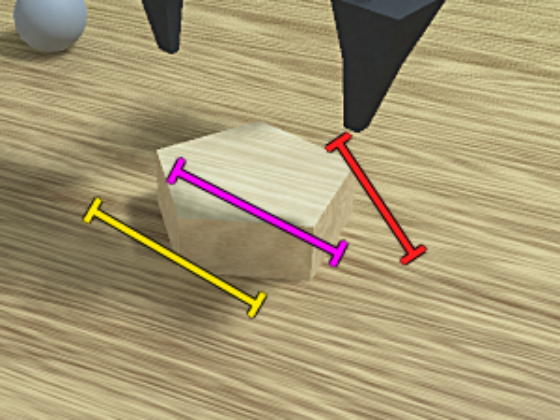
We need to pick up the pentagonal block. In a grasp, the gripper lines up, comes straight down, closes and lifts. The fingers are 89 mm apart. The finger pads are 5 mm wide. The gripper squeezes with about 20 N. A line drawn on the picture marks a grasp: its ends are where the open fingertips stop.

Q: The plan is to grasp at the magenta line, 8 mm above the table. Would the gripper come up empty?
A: No
